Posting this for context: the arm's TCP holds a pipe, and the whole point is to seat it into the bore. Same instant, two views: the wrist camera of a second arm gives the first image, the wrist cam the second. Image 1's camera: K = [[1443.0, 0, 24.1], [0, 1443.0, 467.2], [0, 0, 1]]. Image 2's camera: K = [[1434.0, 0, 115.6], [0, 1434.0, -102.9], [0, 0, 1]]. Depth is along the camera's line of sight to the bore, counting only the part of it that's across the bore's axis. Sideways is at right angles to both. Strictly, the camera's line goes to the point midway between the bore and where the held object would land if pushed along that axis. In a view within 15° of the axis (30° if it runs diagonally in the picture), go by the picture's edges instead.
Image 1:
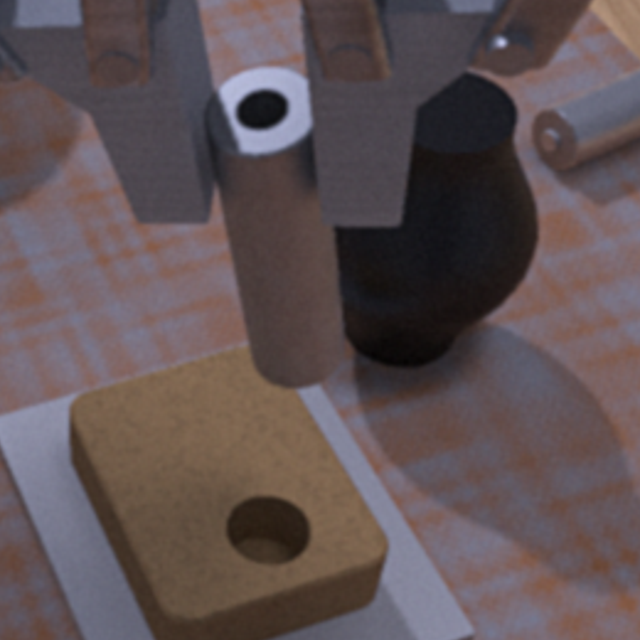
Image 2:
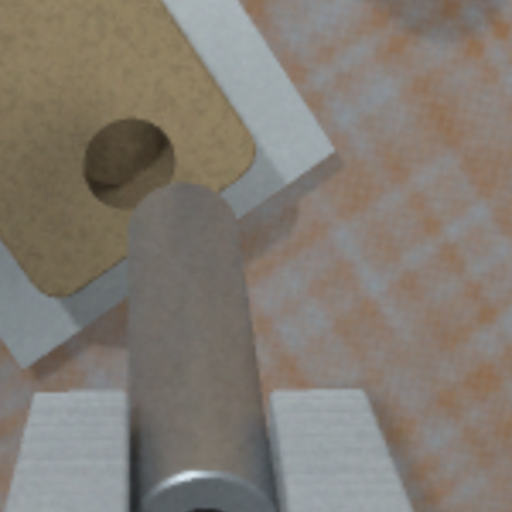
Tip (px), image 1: (297, 349)
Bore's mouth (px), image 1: (268, 529)
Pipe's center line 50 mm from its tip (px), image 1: (263, 121)
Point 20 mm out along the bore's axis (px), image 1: (280, 456)
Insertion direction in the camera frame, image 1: [0.04, 0.61, 0.79]
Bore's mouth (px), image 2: (129, 164)
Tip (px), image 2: (183, 231)
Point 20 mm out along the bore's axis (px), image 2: (153, 205)
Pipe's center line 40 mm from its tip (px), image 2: (199, 447)
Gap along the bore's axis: 41.2 mm
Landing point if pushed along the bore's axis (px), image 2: (128, 141)
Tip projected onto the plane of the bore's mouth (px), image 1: (271, 512)
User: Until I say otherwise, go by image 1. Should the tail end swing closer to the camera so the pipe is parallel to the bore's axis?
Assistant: No
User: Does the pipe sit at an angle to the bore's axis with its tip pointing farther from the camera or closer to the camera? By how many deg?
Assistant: Farther, 11°
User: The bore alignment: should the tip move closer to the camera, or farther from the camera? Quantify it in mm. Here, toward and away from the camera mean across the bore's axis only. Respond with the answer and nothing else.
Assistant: Closer, 3.6 mm
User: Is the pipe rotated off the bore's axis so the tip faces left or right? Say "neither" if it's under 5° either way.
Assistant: Right
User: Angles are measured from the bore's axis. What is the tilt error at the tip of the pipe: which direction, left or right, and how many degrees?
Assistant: Right, 9°
